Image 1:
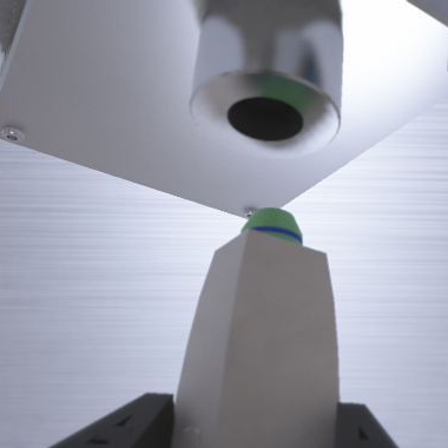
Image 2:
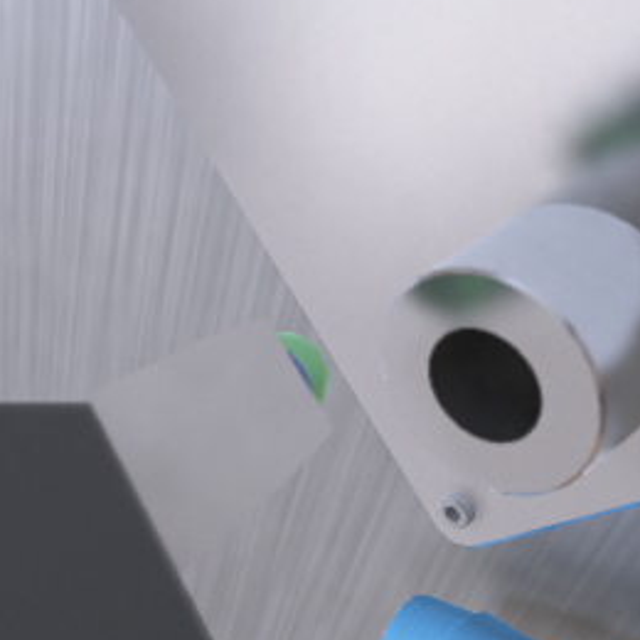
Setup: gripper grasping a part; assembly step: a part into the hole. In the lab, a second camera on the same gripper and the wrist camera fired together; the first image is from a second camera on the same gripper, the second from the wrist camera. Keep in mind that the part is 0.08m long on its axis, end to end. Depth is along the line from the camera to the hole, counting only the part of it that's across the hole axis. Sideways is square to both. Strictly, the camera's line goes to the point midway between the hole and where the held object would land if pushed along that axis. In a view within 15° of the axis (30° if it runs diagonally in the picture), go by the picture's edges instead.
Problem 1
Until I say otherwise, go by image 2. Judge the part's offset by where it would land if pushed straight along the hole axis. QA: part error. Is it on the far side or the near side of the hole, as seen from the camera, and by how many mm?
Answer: Far side, 7.2 mm
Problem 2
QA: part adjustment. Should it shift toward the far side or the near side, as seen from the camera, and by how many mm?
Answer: Near side, 7.2 mm
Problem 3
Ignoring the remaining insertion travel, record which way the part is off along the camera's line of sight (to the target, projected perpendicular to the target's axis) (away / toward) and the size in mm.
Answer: Away, 7.2 mm
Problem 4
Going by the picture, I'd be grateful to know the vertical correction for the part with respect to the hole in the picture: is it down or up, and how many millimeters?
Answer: Down, 11.3 mm
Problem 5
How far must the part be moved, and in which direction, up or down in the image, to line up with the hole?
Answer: 11.3 mm down
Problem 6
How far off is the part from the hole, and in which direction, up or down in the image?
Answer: 11.3 mm up
